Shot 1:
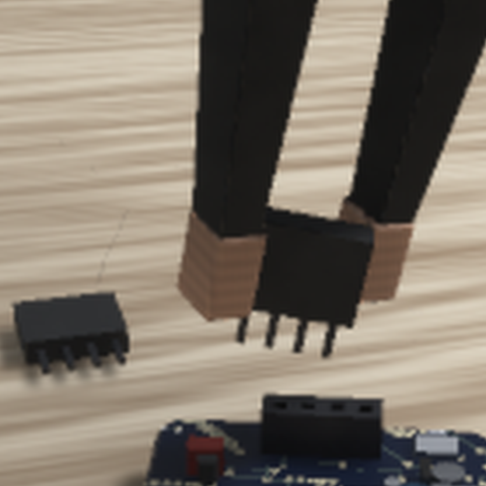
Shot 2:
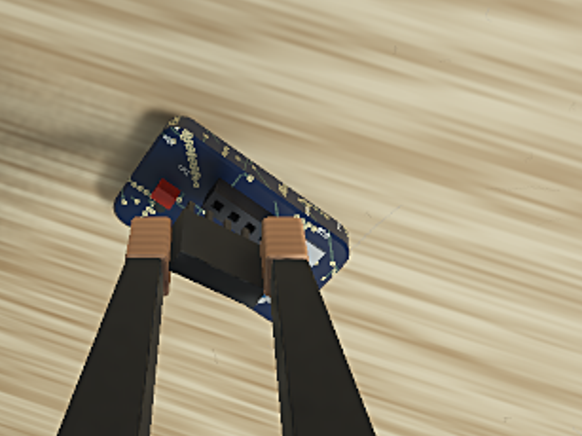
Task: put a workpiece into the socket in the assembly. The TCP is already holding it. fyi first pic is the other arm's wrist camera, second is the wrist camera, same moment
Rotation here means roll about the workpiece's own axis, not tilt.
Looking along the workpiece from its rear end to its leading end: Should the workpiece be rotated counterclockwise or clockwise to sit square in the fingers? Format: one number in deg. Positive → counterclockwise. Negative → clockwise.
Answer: 30

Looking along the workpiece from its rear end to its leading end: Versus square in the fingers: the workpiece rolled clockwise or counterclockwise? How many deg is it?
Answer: Clockwise, 30 deg

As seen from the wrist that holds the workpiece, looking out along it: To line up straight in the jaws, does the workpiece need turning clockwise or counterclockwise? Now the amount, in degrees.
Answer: Counterclockwise, 30 deg

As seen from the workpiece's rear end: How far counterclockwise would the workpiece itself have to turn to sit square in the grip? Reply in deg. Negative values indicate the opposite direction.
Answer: 30
